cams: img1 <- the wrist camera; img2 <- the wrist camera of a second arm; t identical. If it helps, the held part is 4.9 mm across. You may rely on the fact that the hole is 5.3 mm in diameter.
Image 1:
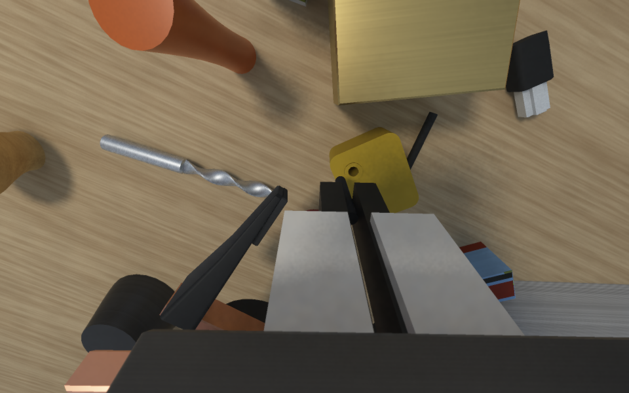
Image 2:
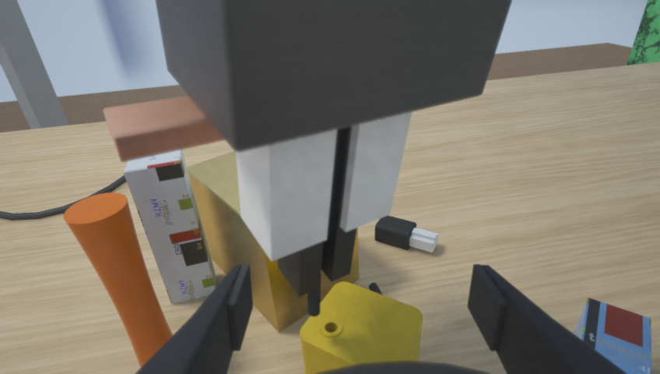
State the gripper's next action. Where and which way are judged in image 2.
Swing the held part's back end 4° to the left, pivoting on its tip. Shift the held part 6.3 mm to the right and 4.2 mm away from the viewer. Then slide it straight in.
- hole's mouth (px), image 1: (353, 171)
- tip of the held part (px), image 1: (340, 180)
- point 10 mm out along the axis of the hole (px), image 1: (355, 177)
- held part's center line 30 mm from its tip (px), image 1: (348, 210)
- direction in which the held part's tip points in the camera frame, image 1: [0.00, -0.43, 0.90]
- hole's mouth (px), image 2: (331, 326)
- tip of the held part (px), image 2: (313, 311)
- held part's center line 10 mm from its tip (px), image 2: (314, 293)
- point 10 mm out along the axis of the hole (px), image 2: (329, 310)
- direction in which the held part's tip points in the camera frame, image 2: [-0.03, 0.85, 0.52]
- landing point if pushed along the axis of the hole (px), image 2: (316, 337)
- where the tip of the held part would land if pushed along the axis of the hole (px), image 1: (338, 172)
